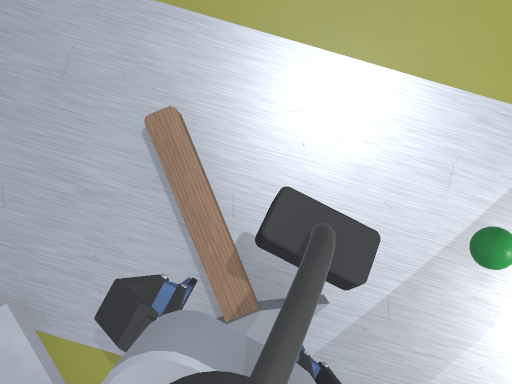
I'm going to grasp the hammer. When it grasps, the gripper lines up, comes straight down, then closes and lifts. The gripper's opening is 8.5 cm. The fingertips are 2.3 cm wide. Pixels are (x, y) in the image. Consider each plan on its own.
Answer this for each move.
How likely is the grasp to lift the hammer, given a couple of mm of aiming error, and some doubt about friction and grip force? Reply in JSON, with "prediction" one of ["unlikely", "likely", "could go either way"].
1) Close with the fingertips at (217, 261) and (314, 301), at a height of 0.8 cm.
{"prediction": "unlikely"}
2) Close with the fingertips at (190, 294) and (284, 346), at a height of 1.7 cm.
{"prediction": "could go either way"}
